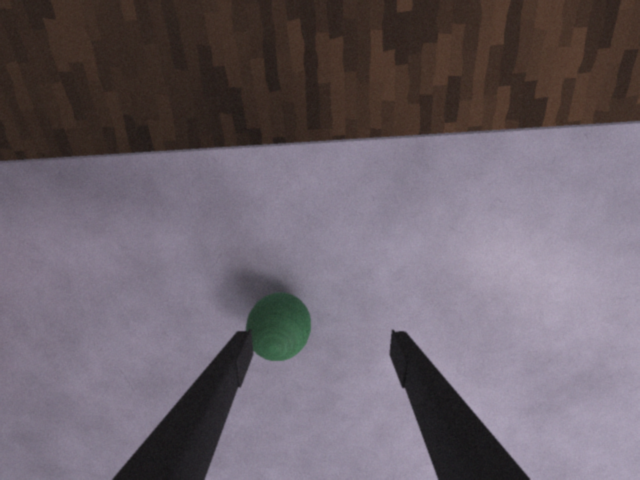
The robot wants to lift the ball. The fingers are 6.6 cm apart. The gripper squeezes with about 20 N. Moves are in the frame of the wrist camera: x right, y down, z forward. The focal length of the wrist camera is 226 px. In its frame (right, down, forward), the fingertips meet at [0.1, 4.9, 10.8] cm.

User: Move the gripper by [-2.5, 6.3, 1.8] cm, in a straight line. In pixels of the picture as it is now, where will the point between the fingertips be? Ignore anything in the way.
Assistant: [275, 440]

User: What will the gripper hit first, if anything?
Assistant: Nothing

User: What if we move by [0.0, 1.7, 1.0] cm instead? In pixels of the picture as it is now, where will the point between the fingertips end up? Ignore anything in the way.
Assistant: [321, 365]

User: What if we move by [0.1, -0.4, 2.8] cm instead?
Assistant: [322, 315]

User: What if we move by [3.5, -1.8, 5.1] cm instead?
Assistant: [370, 283]

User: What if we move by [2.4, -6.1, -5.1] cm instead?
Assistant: [414, 192]
